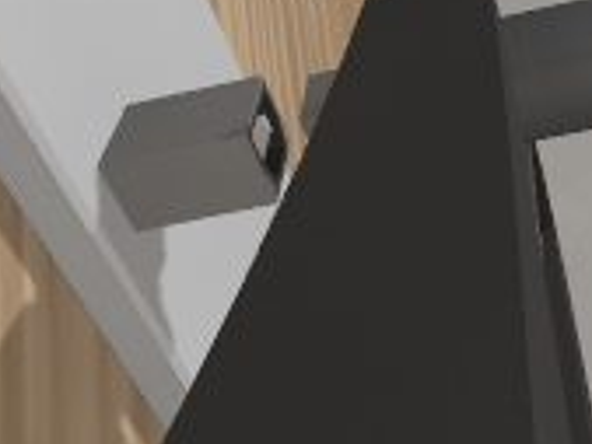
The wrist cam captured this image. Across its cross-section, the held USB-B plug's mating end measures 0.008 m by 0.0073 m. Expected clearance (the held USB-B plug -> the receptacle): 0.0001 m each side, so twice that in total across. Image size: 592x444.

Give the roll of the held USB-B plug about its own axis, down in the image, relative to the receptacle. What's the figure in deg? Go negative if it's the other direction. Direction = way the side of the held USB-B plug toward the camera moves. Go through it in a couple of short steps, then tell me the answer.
Across its tip, its midline runs from (303, 97) to (323, 145)
Matched to the receptacle, that would run from (303, 96) to (323, 145)
So it's rolled about 1° down in the image
=> 1
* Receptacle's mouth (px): (269, 137)
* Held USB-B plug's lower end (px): (313, 121)
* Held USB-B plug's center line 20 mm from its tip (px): (483, 85)
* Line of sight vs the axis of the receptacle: 70 deg
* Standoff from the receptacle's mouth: 4.9 mm
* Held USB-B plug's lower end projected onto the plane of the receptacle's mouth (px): (272, 130)
